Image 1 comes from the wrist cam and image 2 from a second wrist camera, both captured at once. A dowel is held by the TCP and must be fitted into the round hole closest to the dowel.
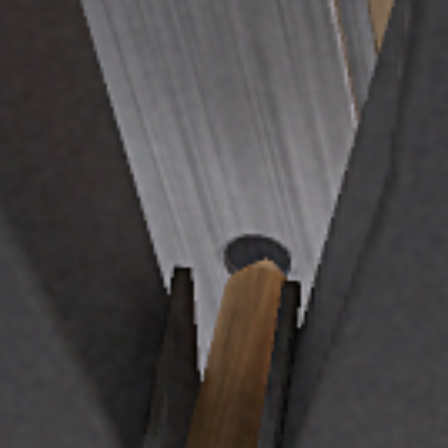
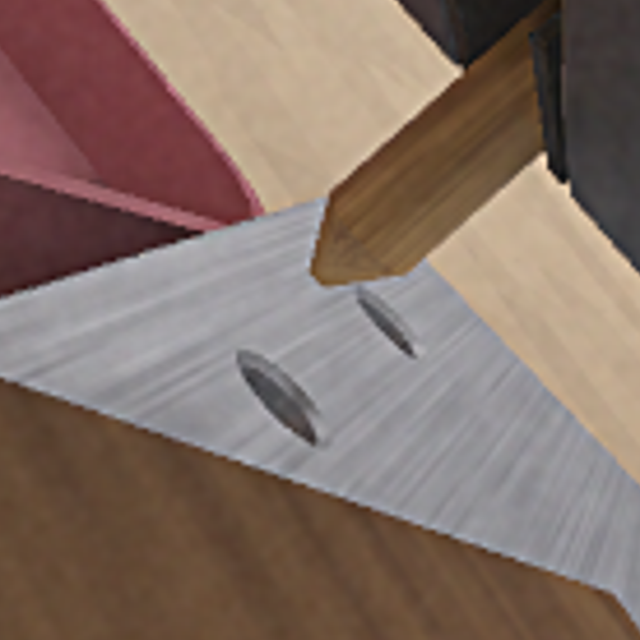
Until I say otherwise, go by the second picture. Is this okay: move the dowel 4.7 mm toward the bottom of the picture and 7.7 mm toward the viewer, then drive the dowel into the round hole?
Not yet. That move goes the wrong way. Shift the dowel 4.7 mm toward the bottom of the picture and 7.7 mm away from the viewer. Then slide it straight in.
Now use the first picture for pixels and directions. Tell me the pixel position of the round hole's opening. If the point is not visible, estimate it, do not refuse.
(256, 266)
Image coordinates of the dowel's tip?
(267, 265)
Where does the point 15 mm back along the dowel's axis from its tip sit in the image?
(245, 362)
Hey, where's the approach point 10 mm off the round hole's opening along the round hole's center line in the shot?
(244, 323)
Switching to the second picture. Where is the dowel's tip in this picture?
(317, 278)
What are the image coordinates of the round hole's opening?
(285, 398)
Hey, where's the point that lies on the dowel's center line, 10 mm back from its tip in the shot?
(425, 182)
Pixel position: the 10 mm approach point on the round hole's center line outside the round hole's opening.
(385, 305)
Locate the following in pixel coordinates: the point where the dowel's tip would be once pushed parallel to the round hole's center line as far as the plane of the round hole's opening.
(215, 374)
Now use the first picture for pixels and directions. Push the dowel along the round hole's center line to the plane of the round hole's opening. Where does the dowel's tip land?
(277, 210)
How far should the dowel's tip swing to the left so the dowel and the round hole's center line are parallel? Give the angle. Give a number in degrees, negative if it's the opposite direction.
+1.2
